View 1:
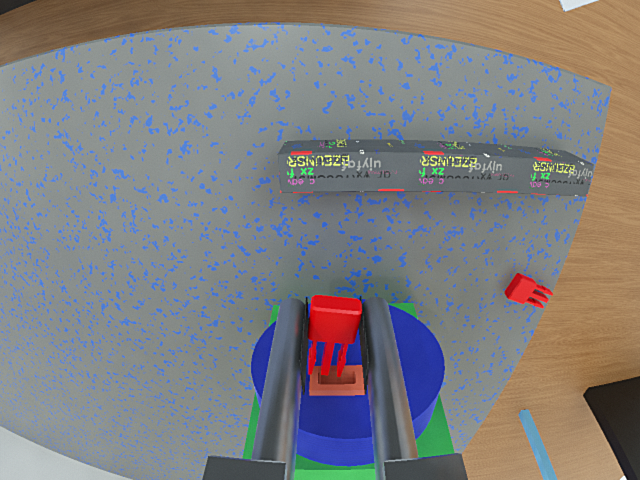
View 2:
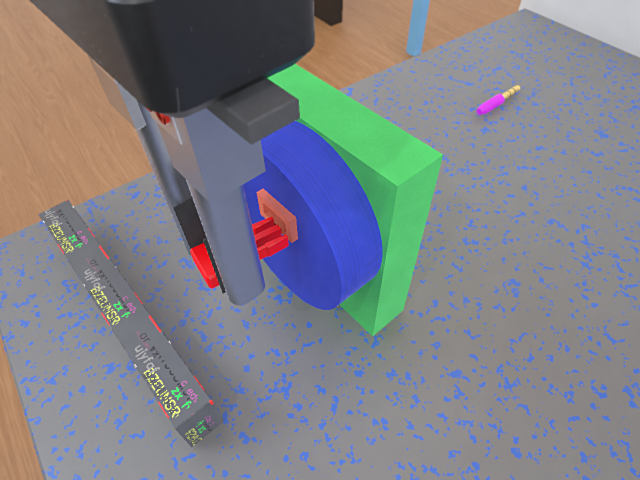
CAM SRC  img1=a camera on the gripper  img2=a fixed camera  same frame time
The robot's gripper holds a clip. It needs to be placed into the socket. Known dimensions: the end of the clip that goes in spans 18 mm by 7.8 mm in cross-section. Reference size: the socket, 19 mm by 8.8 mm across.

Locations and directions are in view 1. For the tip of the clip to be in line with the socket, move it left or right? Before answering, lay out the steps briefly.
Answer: Tip at [324, 370], socket at [336, 377]
Gap along the axis ≈ 1.4 mm
Pushed straight in, it lands at [324, 371]
Its miss has a component of 12.2 px left
Scale that way ≈ 1.99 px/mm
Offset = 12.2 / 1.99 = 6.1 mm
=> Right
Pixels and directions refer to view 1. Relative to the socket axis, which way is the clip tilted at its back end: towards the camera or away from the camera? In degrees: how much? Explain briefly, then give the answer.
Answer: Tip at [324, 370]
30 mm back along its center line: [332, 327]
If it were straight, that would be at [322, 326]
The difference has a component of 0.8 px towards the camera
At about 1.45 px/mm, that's 0.8 / 1.45 = 0.6 mm
Its back end leans asin(0.6 / 30) = 1° that way, so its tip points away from the camera
=> Towards, 1°
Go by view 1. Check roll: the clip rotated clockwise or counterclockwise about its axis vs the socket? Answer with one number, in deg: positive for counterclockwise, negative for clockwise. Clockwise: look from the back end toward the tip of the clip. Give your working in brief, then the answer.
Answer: Across its tip, its midline runs from [308, 368] to [340, 371]
Matched to the socket, that would run from [308, 368] to [340, 371]
So it's rolled about 0°
=> 0
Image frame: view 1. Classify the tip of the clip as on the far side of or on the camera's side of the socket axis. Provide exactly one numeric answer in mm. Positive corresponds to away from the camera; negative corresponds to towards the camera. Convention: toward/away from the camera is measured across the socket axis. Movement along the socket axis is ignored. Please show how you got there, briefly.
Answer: View 1: tip at [324, 370], socket at [336, 377]
View 2: tip at [280, 231], socket at [274, 217]
Let g be the gap along the axis, d the offset away from view 1's camera, and s the offset to the right in view 1
s ≈ -6.1 mm
In view 1 it looks 4.0 mm out along the axis: 0.65 g + 0.76 d + 0.02 s = 4.0
In view 2 it looks 1.1 mm out along the axis: 0.94 g + 0.27 d + 0.22 s = 1.1
Solving: g = 1.4 mm, d = 4.2 mm
=> +4.2
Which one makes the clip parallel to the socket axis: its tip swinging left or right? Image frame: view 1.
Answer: Right
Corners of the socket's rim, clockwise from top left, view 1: [318, 371], [355, 370], [356, 383], [317, 384]
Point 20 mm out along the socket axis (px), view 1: [336, 350]
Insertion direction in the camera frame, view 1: [0.03, 0.89, 0.46]
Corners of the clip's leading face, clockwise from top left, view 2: [271, 216], [287, 236], [288, 246], [273, 226]
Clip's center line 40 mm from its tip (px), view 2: [208, 265]
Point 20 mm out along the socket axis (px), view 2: [242, 237]
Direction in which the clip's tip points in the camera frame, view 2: [0.84, -0.42, 0.33]
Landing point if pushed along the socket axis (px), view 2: [282, 229]
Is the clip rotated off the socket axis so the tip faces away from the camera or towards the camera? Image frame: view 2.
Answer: Towards
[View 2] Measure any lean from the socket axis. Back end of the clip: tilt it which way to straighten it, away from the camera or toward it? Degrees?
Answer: Toward the camera, 4°
